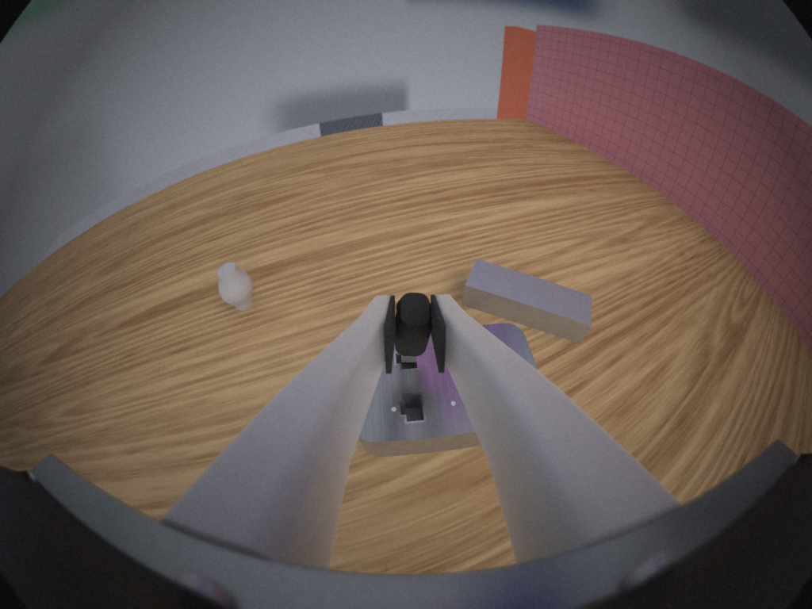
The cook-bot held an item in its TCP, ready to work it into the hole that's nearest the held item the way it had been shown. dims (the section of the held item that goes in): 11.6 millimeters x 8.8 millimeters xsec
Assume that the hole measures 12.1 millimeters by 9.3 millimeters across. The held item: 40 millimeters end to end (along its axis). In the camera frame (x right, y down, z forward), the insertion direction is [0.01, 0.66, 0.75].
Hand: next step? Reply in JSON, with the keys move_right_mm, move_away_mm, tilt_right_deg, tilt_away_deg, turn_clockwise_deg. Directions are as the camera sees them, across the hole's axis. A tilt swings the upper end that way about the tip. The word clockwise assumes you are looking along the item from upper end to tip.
{"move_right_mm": -0.1, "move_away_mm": -1.2, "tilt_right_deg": -4, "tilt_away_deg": 12, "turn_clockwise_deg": -5}
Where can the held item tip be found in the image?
[408, 350]
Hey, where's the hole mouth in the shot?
[408, 357]
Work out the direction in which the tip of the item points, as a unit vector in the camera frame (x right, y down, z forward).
[-0.05, 0.49, 0.87]
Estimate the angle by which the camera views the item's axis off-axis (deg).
21.3°
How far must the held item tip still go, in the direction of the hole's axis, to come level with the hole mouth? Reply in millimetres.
4 mm
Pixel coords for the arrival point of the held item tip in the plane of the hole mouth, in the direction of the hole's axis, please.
[408, 355]
